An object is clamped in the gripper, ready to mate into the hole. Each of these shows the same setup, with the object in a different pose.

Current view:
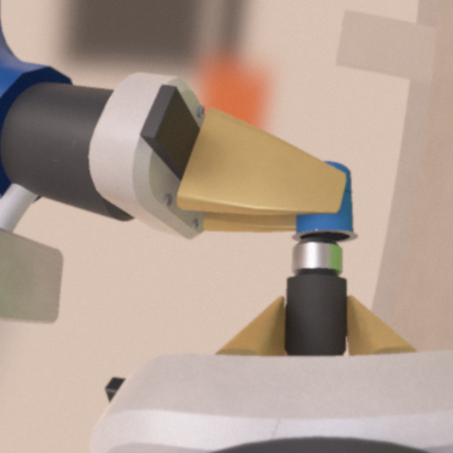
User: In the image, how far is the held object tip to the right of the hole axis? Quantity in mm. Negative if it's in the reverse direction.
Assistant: -3

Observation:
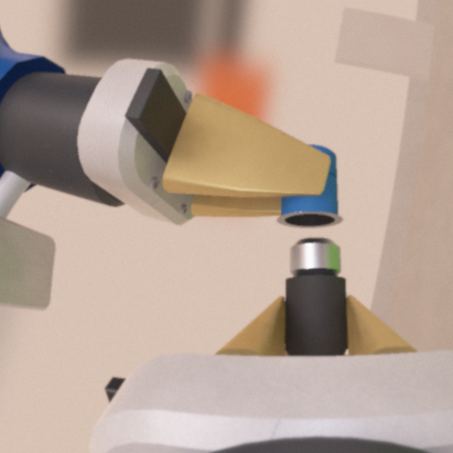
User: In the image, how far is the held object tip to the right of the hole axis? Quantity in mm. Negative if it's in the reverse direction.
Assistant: 2

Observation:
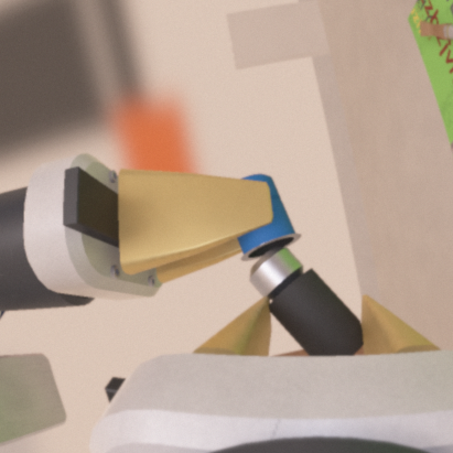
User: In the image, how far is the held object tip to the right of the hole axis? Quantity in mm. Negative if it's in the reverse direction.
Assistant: -4

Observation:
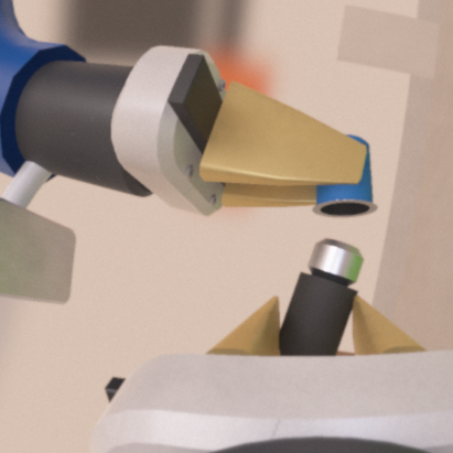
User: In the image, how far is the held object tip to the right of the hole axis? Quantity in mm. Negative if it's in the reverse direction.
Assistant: -2

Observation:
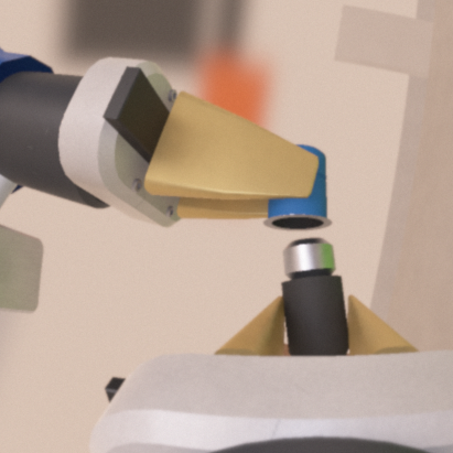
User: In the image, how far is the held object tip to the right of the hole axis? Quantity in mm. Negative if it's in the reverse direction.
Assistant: 3

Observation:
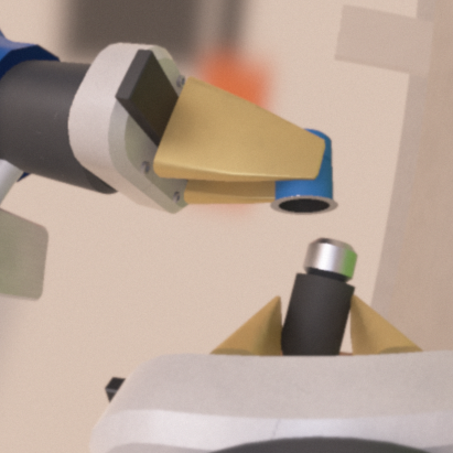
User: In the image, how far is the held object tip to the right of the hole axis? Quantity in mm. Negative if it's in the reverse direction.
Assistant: 11

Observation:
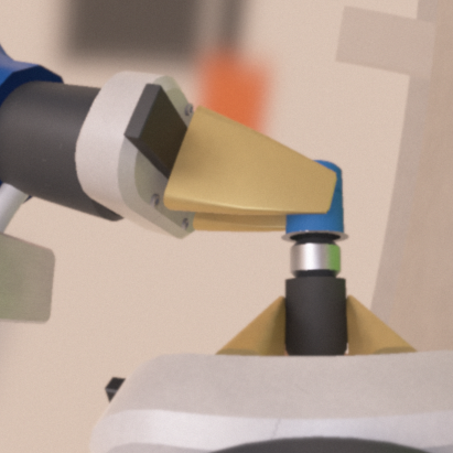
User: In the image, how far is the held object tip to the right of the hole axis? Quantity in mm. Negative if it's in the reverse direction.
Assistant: 0

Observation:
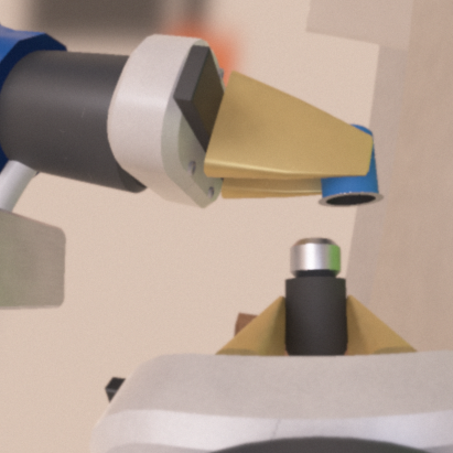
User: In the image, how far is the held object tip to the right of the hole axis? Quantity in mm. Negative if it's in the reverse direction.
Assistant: -14
